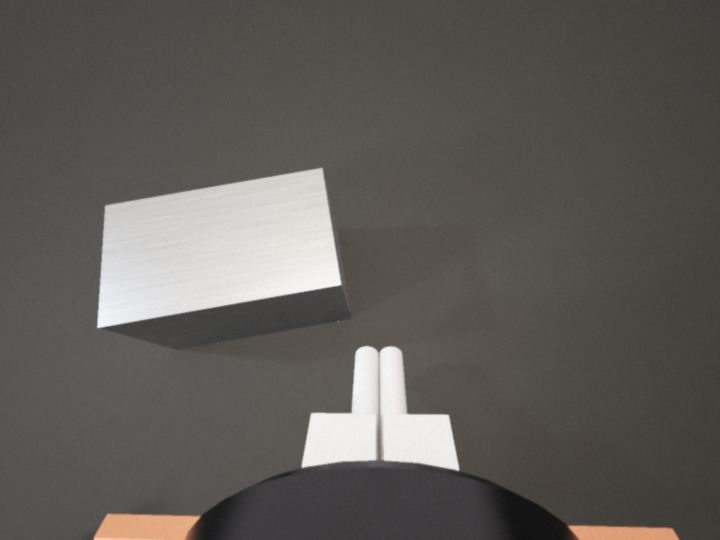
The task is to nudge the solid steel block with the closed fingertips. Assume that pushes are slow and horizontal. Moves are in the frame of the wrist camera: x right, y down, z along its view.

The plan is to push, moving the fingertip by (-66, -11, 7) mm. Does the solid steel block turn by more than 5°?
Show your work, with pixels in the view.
The push goes from (379, 360) to (208, 326).
In the view, it goes mostly left.
The center of mass is at (241, 268). Projected to the push's height, it's at (245, 272).
The push's line passes below the center of mass.
Pushing left, below the center of mass, turns it clockwise.
Answer: Yes.
